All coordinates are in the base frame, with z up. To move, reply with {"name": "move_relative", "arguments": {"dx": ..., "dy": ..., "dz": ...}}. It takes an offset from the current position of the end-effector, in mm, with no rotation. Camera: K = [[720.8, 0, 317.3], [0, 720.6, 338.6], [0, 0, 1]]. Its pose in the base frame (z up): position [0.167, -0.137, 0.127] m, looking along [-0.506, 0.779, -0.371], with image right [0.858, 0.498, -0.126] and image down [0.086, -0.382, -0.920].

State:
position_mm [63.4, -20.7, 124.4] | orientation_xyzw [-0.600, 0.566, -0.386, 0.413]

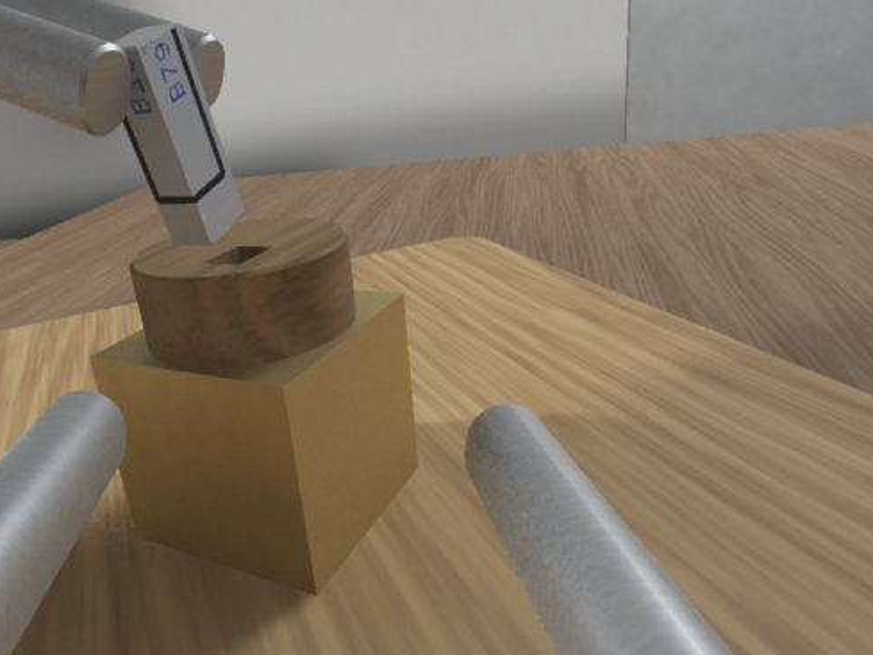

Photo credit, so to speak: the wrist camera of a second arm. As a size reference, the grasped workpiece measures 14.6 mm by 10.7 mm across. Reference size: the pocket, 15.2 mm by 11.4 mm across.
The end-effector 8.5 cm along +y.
{"name": "move_relative", "arguments": {"dx": 0.0, "dy": 85.0, "dz": 0.0}}

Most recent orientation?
[-0.600, 0.566, -0.386, 0.413]
